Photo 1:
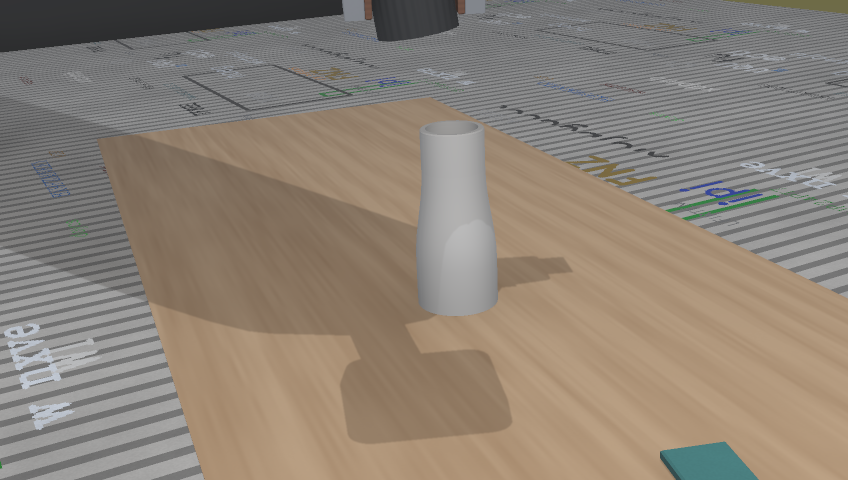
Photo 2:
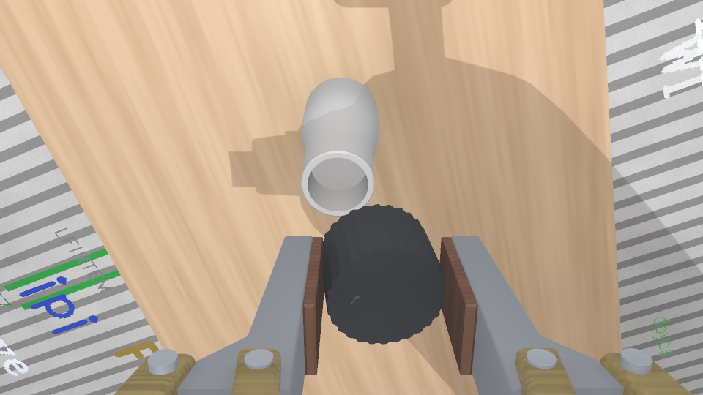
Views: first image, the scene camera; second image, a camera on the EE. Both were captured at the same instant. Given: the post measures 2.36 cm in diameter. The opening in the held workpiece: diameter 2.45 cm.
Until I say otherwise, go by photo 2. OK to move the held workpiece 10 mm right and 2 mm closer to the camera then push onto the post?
No. That move goes the wrong way. Swing the held workpiece's back end 8 degrees left, pivoting on its leading end. Move the held workpiece 10 mm left and 2 mm closer to the camera. Then guide it straight on.
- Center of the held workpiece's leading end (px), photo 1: x=418, y=32
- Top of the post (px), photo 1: x=451, y=127
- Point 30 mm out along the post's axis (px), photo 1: x=448, y=44
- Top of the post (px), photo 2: x=337, y=185
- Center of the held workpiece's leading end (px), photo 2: x=374, y=251
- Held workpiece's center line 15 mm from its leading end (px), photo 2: x=384, y=287
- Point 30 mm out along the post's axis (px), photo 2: x=335, y=235
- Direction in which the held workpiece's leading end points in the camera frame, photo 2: [-0.14, -0.49, 0.86]
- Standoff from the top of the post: 35 mm
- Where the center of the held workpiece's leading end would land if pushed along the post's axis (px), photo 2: x=370, y=190
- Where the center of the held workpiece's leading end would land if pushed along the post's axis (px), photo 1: x=422, y=128
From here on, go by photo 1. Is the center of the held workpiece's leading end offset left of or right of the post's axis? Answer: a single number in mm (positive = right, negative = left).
-10
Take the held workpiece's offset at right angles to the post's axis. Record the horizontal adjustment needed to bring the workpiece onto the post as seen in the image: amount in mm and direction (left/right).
10 mm right
